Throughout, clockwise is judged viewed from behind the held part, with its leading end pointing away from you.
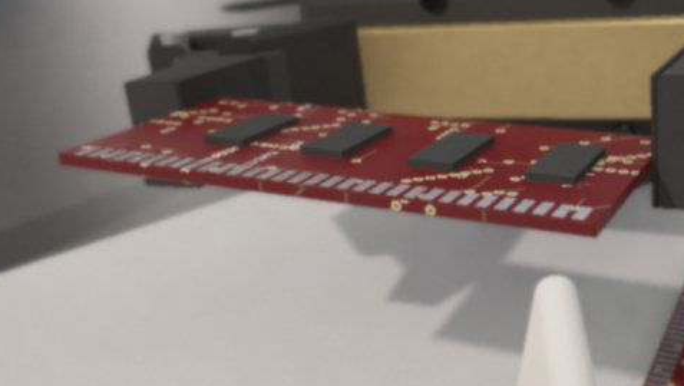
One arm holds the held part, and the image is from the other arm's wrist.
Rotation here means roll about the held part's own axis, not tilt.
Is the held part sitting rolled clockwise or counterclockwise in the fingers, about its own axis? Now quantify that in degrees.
5° counterclockwise
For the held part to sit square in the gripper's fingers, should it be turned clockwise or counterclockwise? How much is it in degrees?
5° clockwise
